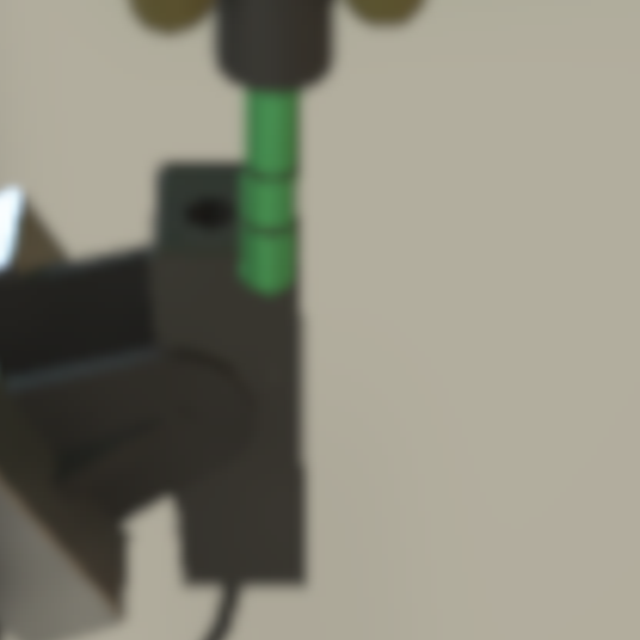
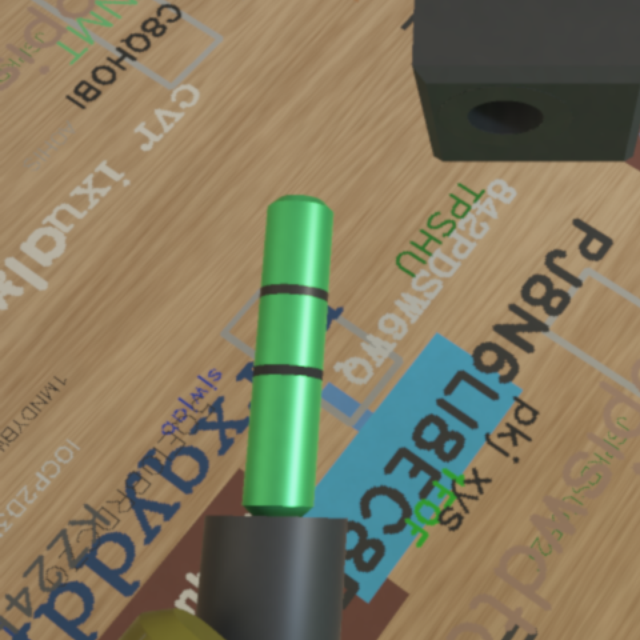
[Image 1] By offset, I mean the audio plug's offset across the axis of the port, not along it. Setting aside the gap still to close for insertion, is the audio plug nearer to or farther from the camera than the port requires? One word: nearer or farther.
nearer
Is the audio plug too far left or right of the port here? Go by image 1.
right
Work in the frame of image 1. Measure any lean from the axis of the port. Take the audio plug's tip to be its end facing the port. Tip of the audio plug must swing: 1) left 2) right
2
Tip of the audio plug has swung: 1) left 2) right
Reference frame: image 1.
1
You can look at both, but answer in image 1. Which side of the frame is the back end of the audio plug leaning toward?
Right
